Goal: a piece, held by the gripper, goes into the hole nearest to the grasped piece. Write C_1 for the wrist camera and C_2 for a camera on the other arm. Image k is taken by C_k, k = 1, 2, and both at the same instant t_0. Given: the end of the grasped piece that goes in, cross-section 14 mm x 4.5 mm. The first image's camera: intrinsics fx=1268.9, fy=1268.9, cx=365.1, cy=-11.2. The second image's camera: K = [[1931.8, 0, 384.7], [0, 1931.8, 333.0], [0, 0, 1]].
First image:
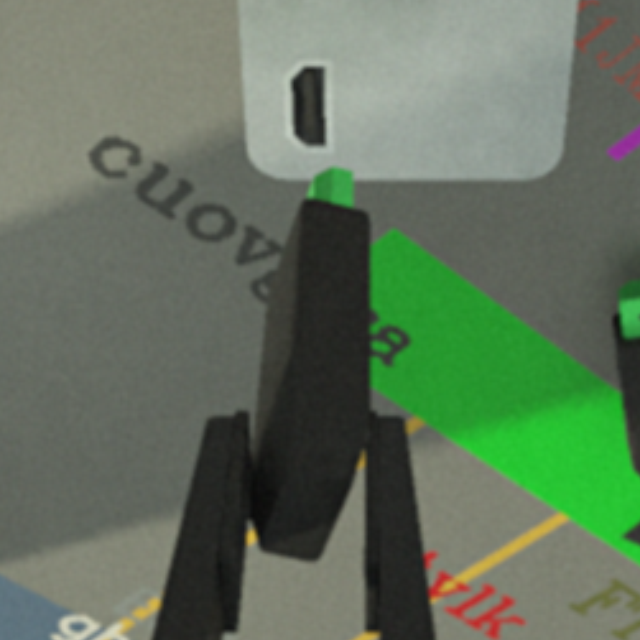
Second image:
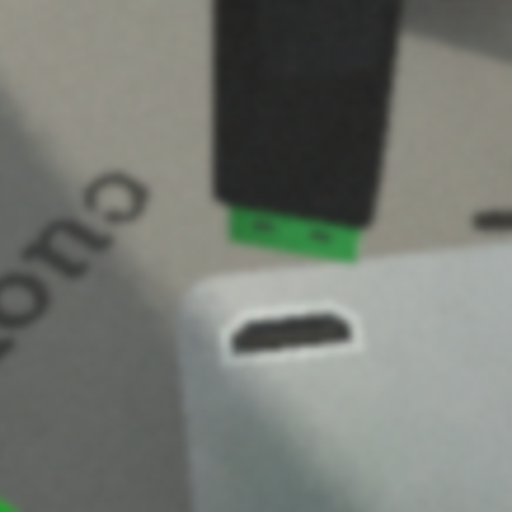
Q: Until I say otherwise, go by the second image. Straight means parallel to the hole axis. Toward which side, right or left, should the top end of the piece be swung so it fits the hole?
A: left
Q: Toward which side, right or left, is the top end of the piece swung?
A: right
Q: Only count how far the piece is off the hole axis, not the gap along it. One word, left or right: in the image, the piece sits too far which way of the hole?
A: right
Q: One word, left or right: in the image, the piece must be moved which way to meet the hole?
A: left
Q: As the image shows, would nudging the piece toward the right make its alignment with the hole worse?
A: Yes
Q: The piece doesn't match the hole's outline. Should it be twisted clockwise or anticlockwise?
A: anticlockwise
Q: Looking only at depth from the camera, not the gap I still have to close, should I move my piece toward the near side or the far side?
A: Toward the far side.
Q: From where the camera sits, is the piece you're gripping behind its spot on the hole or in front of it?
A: In front
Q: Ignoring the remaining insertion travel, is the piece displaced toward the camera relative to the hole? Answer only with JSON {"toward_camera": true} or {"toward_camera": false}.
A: {"toward_camera": true}
